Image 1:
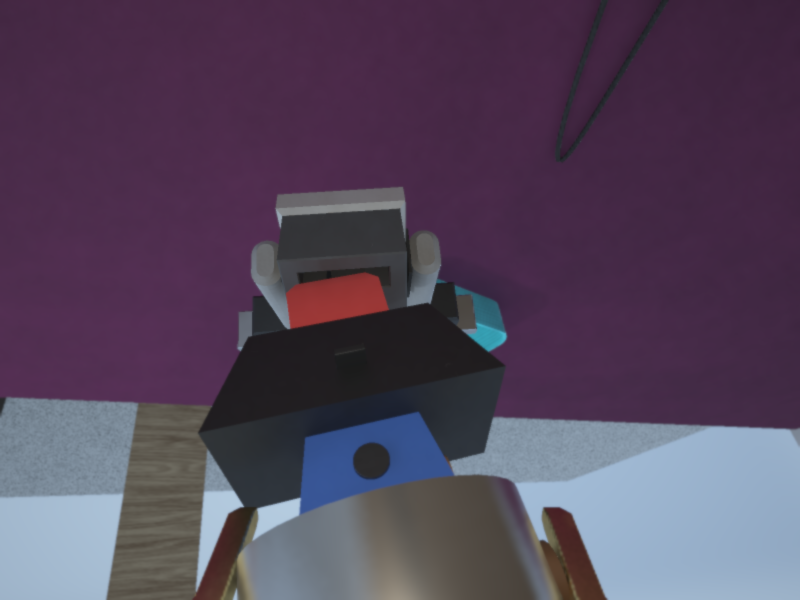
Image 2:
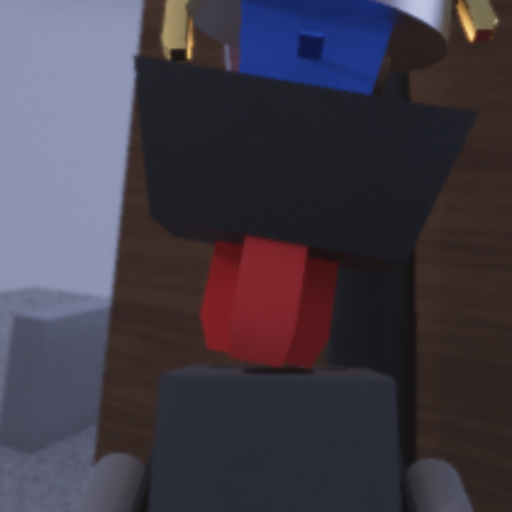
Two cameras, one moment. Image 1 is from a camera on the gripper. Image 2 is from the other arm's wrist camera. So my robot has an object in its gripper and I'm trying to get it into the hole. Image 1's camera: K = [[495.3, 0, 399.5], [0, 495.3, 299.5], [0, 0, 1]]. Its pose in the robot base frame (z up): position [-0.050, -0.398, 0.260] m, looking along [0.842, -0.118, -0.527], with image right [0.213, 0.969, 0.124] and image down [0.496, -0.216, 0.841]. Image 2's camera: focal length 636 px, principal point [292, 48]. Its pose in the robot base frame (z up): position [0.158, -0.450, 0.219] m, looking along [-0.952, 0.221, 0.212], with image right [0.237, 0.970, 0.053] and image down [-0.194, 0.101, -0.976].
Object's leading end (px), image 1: [334, 302]
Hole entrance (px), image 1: [347, 302]
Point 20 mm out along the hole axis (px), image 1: [349, 364]
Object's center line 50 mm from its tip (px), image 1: [376, 492]
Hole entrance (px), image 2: [278, 370]
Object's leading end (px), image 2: [257, 359]
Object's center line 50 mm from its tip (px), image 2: [308, 66]
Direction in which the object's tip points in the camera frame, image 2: [-0.17, 0.90, -0.39]
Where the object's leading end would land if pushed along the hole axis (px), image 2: [257, 369]
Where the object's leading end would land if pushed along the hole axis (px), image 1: [334, 298]

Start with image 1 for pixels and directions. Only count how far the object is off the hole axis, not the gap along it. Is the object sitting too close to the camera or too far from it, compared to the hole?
Too close

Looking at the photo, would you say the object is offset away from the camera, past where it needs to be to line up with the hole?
No

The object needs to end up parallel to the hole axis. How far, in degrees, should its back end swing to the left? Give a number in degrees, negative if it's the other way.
9

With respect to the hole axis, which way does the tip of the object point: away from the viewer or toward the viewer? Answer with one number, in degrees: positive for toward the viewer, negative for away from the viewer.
0

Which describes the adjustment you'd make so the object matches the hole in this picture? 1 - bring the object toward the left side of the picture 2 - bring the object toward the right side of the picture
2

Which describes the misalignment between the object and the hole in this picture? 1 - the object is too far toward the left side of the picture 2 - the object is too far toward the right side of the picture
1
